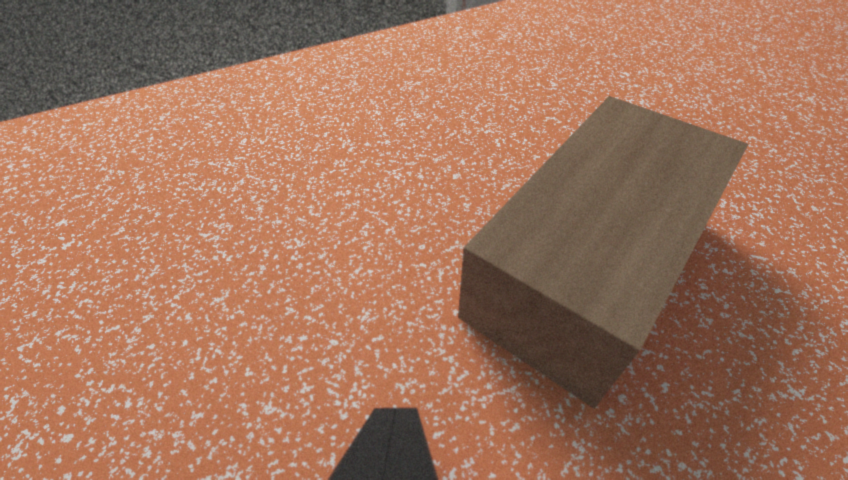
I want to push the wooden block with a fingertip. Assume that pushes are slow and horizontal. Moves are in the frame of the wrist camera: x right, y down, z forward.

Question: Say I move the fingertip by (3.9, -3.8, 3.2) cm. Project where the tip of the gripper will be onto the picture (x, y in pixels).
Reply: (511, 272)

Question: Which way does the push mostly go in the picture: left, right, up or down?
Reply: up

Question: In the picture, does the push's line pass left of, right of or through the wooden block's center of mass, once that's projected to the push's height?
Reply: Left of it

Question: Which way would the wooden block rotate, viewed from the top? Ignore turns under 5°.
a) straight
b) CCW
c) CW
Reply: c

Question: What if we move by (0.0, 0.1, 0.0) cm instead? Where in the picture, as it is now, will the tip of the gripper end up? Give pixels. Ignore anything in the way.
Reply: (396, 422)
